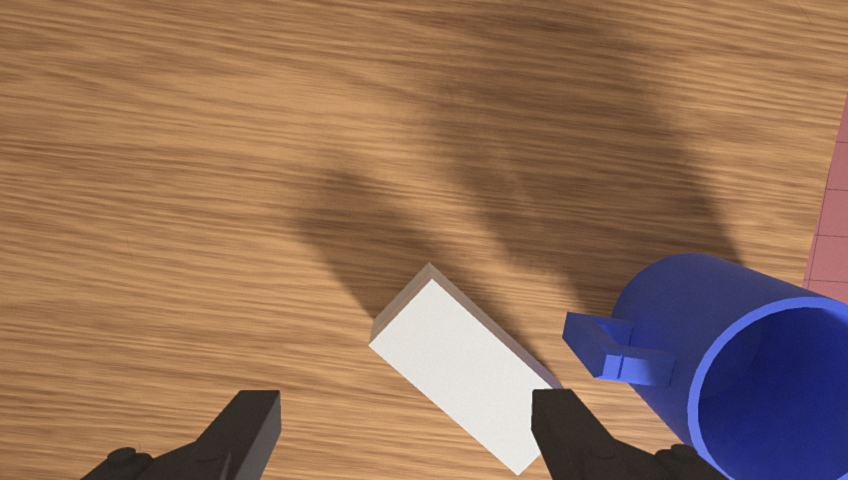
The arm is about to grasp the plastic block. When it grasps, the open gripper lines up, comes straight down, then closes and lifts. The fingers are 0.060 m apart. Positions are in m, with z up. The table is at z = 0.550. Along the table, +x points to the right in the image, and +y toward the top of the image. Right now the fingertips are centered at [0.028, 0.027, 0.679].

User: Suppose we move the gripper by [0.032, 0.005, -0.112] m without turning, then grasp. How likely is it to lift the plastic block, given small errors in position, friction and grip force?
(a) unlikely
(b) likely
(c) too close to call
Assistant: a

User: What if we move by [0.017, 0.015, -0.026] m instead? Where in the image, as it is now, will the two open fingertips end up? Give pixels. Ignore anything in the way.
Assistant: [359, 317] and [573, 317]

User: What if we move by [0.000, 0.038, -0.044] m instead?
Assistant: [307, 227] and [504, 228]

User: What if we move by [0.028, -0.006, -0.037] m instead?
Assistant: [400, 373] and [595, 373]

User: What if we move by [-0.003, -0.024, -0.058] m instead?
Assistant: [310, 399] and [484, 398]

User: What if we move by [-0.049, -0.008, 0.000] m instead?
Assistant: [75, 445] and [328, 443]

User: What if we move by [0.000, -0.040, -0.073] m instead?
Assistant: [327, 423] and [487, 422]
